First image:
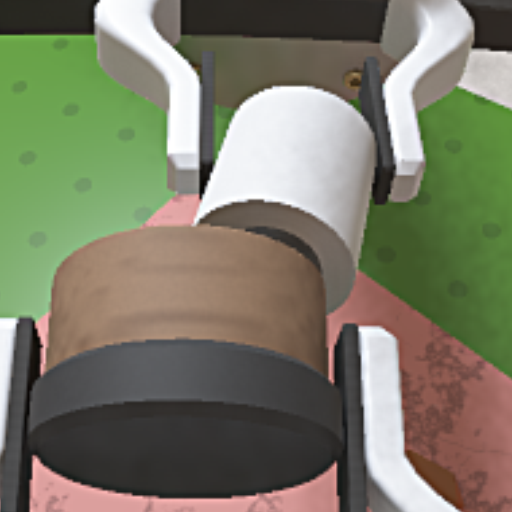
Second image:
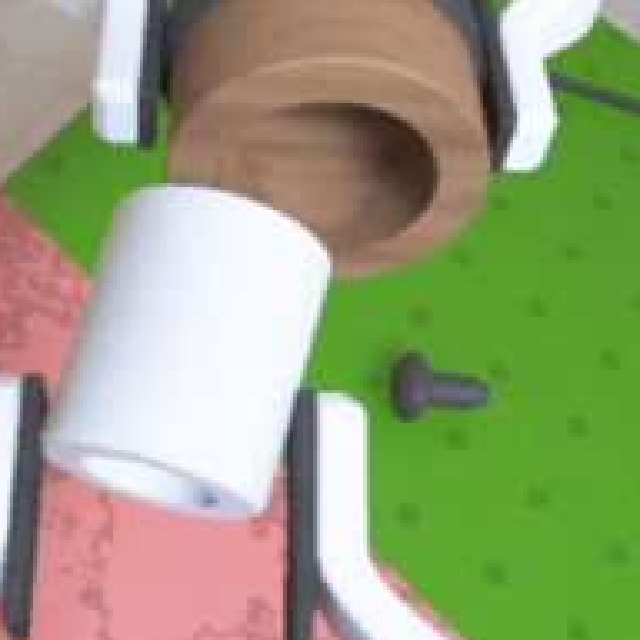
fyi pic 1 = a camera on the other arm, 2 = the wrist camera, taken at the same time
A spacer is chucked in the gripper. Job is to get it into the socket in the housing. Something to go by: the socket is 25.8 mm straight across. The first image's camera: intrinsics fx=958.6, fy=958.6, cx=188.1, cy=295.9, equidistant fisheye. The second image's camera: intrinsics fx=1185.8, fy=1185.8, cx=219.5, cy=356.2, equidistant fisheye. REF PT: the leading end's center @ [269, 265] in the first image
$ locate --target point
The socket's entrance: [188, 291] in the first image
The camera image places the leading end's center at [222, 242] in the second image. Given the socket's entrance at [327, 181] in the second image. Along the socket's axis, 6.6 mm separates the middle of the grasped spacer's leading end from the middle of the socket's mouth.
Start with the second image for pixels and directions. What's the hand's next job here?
Tilt the spacer's back end 15 degrees right and 15 degrees towards the camera, pivoting on its leading end. Shift the spacer 12.1 mm right and 2.9 mm towards the camera. Then push it straight in.
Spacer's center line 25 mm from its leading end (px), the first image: [298, 160]
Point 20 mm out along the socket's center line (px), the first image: [191, 170]
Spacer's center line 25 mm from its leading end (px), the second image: [159, 448]
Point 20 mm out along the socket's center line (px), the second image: [334, 322]
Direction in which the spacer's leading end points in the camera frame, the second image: [0.27, -0.91, 0.31]
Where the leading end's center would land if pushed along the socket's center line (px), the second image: [223, 199]
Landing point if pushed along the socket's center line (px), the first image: [270, 306]
